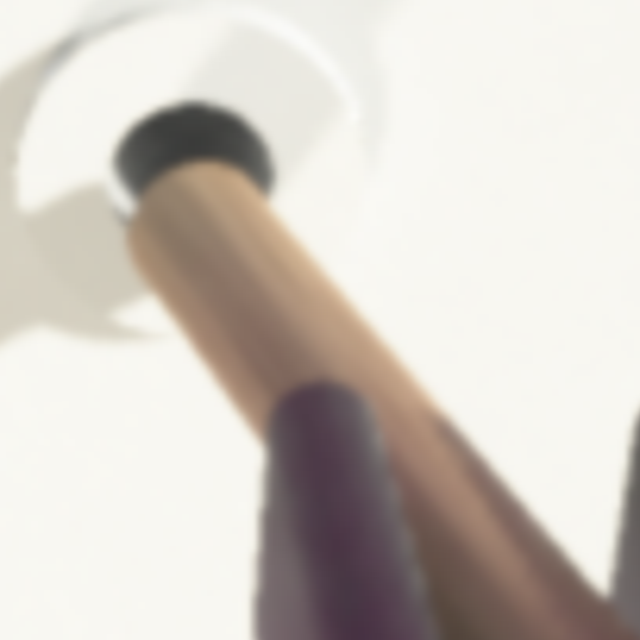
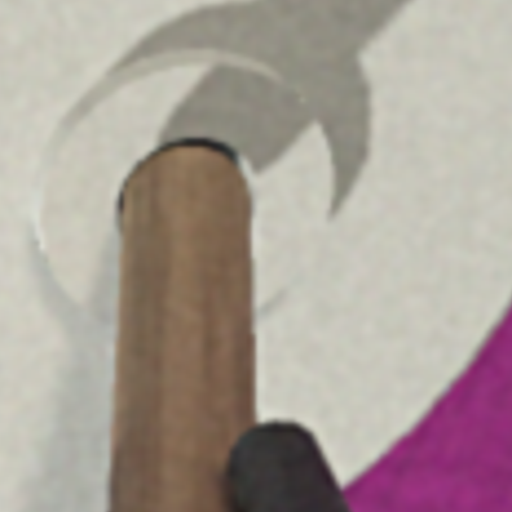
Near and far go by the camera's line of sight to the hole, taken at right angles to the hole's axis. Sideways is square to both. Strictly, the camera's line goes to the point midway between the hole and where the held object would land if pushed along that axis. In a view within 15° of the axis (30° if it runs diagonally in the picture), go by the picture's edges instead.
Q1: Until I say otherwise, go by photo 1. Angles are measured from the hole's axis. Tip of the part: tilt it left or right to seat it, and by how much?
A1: Right by 15°
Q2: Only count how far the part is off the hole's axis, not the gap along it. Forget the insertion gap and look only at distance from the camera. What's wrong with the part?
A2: Too far from the camera.
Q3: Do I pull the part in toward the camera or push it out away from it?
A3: Pull it in toward the camera, 1.7 mm.
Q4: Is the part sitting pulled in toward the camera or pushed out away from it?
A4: Pushed out away from the camera, 1.7 mm.
